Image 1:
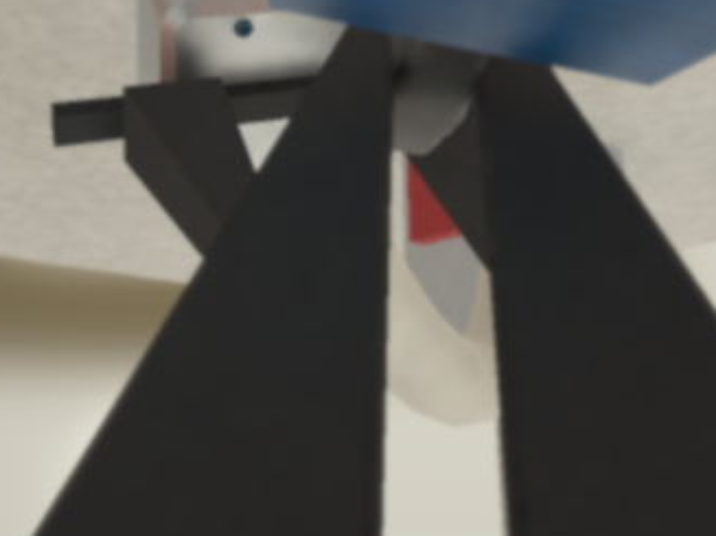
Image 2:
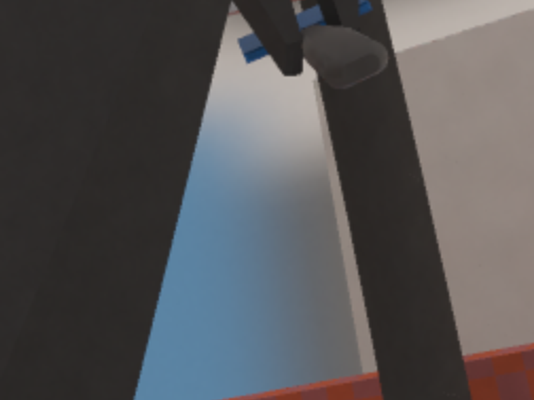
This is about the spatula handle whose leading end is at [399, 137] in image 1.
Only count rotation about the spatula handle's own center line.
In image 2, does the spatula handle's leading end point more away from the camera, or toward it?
Toward
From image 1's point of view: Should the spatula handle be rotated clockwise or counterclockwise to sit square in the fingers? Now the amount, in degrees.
12° counterclockwise
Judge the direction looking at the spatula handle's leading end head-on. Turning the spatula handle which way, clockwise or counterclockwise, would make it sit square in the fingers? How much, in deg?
12° clockwise
